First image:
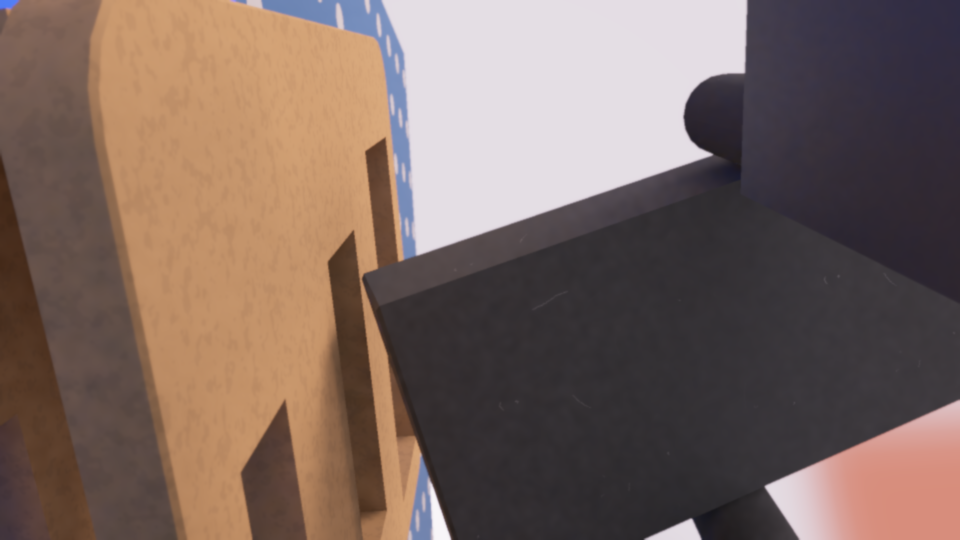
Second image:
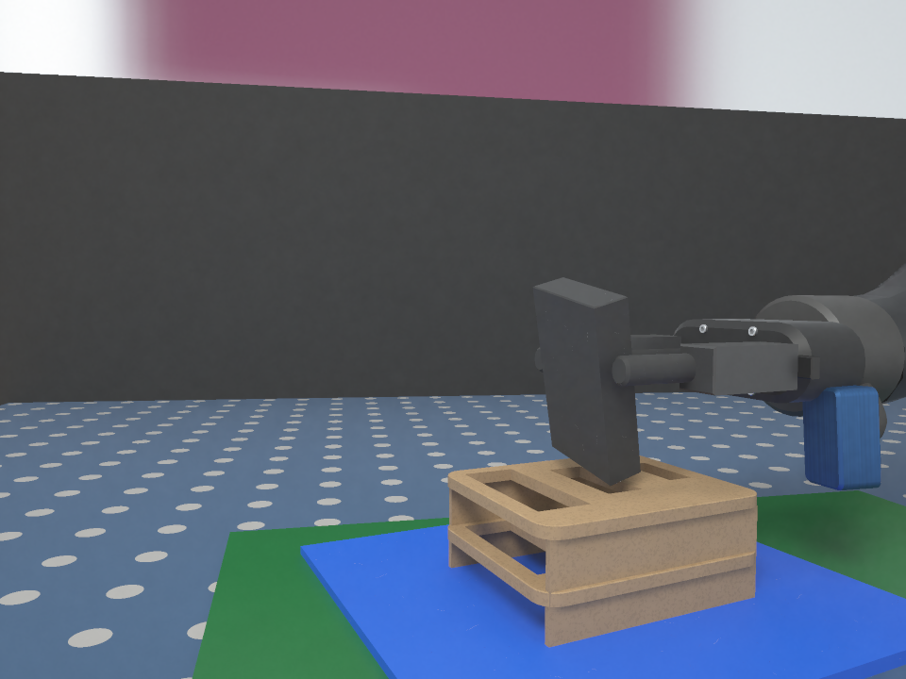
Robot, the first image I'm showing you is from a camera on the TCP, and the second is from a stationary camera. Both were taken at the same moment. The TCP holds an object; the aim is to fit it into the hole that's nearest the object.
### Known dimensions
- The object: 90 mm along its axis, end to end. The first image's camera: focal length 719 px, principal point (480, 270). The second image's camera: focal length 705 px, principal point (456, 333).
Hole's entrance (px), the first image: (361, 404)
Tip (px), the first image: (418, 441)
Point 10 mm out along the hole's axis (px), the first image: (427, 400)
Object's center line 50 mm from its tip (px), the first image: (714, 325)
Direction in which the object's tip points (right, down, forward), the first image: [-0.93, 0.32, -0.18]
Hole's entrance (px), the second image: (593, 479)
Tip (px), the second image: (594, 459)
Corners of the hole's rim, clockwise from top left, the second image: (549, 470), (579, 466), (641, 489), (608, 493)
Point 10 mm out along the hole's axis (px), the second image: (593, 459)
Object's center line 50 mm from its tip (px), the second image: (585, 369)
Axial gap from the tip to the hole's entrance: 8.5 mm
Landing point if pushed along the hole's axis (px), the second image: (594, 476)
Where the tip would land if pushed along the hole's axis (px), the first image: (360, 444)
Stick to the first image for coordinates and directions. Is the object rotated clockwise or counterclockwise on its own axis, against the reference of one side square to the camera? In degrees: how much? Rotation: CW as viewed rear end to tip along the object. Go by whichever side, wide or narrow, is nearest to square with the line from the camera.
Counterclockwise, 28°
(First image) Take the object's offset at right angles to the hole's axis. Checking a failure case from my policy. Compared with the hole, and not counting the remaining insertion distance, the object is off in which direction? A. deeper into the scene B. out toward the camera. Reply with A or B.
B
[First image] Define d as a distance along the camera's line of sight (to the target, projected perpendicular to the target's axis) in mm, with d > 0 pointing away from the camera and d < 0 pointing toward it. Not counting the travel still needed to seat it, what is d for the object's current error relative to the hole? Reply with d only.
-1.4
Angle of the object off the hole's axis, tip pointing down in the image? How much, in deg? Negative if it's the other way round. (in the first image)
+18
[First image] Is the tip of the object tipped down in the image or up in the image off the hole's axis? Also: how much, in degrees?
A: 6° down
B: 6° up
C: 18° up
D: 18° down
D
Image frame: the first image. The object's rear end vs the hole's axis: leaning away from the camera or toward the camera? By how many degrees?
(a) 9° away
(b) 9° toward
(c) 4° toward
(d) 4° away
a
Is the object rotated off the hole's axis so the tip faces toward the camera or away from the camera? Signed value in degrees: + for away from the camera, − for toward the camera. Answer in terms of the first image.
-9
